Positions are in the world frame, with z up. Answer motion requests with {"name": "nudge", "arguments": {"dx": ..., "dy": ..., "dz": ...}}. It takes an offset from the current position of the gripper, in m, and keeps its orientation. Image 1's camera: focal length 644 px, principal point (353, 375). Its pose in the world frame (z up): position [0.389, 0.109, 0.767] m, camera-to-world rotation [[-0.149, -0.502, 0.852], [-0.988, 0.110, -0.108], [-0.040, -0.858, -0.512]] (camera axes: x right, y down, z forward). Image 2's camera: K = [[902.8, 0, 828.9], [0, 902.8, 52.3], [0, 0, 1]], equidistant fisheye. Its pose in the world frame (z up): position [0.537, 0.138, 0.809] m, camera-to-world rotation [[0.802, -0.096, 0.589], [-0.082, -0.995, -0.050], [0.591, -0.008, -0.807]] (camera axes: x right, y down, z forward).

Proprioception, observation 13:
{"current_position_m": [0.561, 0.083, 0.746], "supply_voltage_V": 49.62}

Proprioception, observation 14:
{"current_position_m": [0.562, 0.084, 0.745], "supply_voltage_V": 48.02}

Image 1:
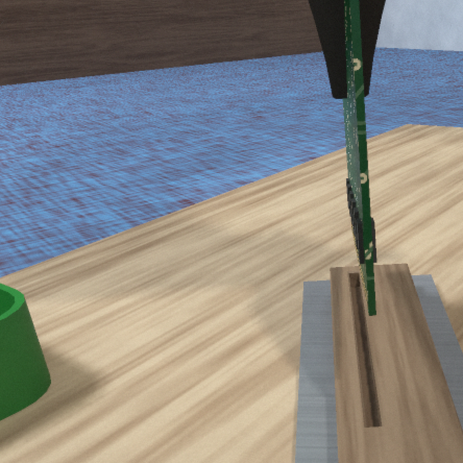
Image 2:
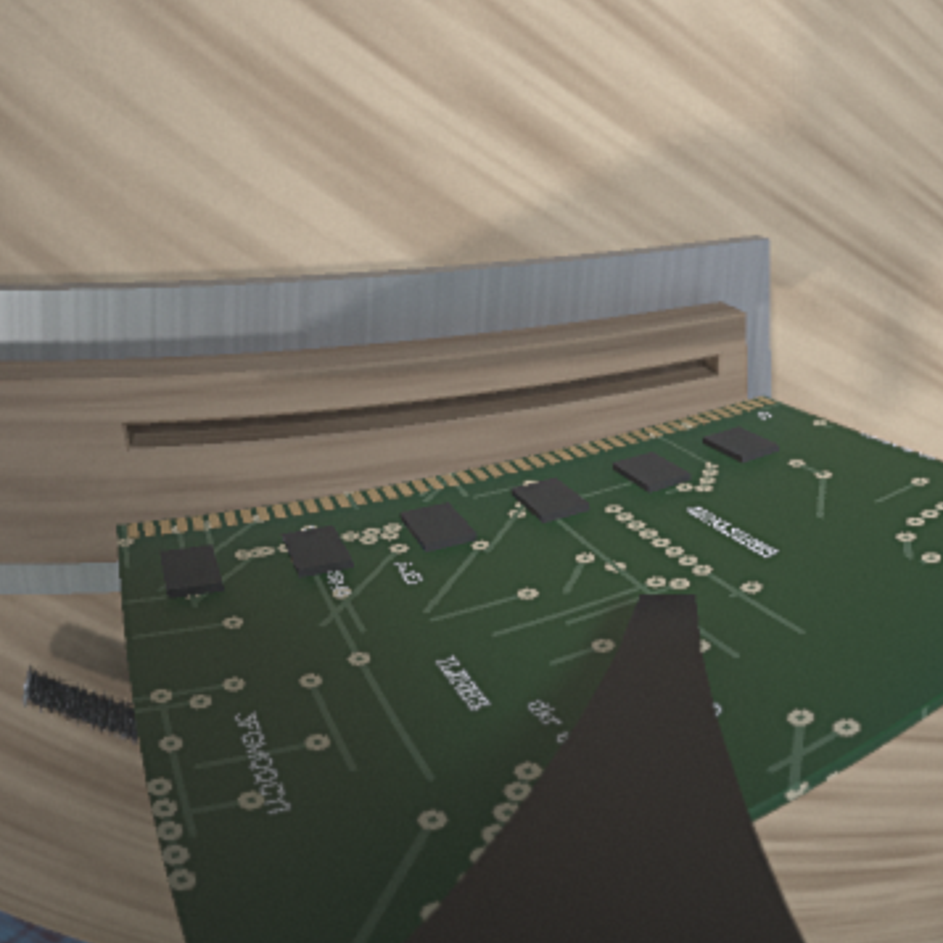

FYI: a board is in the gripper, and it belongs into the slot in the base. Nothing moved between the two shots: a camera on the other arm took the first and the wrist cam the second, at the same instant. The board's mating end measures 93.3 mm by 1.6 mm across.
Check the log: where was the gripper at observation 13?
[0.561, 0.083, 0.746]
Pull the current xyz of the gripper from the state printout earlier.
[0.562, 0.084, 0.745]
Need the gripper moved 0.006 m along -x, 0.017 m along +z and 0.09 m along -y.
{"name": "nudge", "arguments": {"dx": -0.006, "dy": -0.090, "dz": 0.017}}
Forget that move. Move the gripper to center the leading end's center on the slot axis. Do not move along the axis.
{"name": "nudge", "arguments": {"dx": 0.000, "dy": 0.000, "dz": 0.000}}
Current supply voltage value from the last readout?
48.02 V
